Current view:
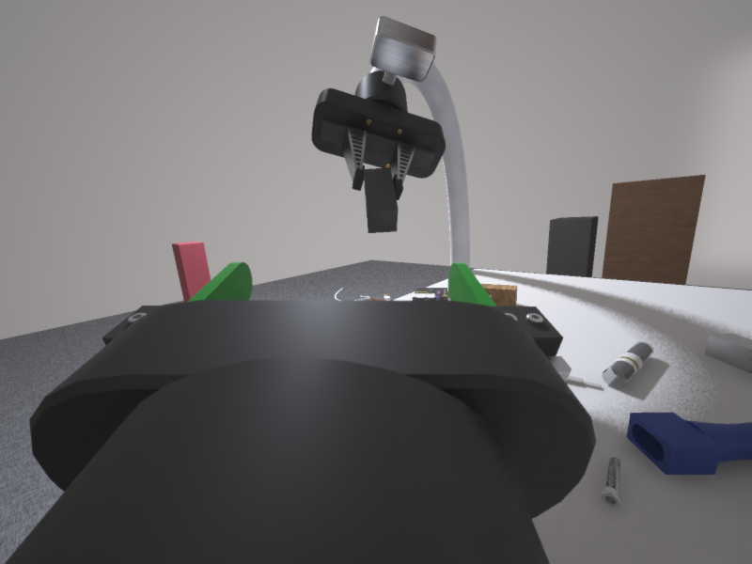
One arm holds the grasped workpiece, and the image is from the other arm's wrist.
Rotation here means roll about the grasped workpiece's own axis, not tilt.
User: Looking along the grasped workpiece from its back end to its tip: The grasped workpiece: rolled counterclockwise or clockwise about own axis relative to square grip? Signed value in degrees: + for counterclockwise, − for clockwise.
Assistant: -17
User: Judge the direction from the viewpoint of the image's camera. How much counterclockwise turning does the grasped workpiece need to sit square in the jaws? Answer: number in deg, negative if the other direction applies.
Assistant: -17
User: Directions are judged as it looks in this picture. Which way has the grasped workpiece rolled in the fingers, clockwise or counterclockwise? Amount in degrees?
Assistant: Counterclockwise, 17°
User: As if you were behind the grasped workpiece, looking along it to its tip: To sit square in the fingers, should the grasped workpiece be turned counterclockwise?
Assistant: Yes
